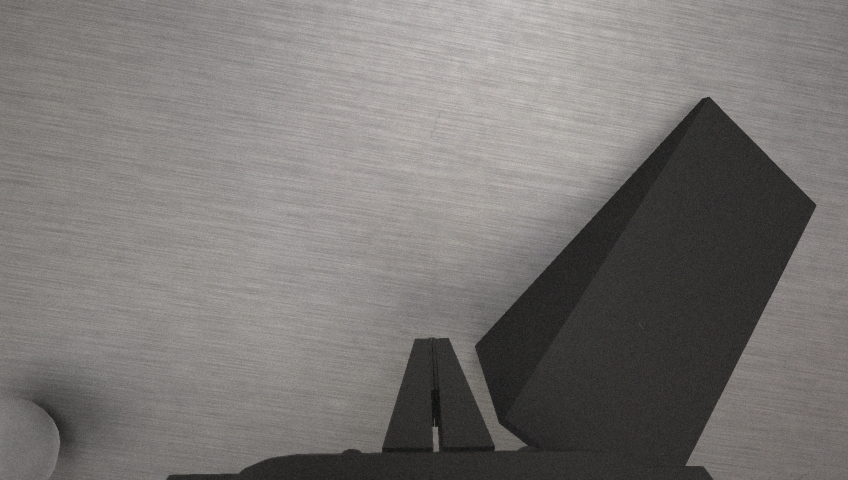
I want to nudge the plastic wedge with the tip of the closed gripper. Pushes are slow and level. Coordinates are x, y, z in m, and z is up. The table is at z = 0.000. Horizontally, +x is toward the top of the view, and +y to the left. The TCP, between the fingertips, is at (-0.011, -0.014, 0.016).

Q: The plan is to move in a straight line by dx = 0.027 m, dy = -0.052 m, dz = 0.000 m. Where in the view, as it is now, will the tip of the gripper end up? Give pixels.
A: (597, 272)

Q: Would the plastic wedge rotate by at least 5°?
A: Yes
